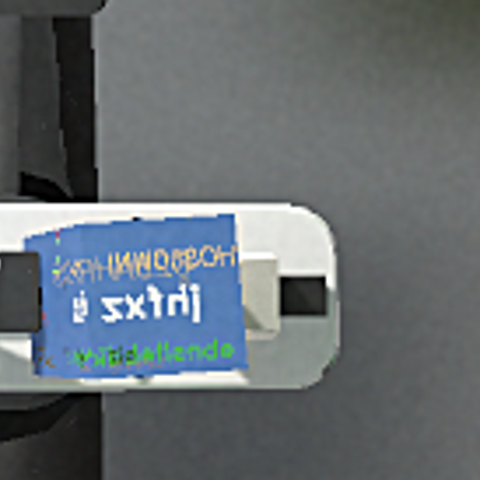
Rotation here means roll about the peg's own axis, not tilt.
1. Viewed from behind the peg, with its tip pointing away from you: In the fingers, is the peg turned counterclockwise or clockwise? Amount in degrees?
4° clockwise

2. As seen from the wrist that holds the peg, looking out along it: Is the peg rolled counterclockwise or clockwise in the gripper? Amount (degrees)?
4° clockwise

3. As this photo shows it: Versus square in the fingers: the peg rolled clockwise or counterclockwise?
counterclockwise
